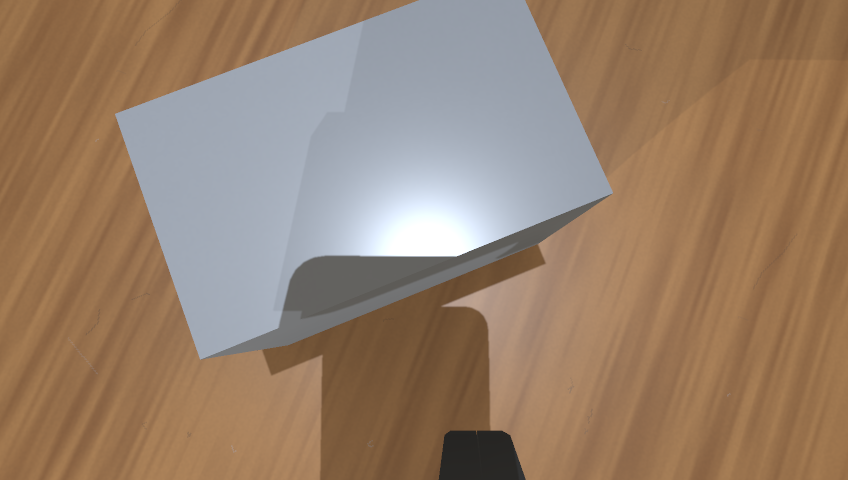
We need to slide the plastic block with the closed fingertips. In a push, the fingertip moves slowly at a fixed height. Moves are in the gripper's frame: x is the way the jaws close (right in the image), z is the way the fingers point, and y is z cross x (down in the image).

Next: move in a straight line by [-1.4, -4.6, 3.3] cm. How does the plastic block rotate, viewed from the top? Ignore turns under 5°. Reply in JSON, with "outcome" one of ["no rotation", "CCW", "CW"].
{"outcome": "CCW"}
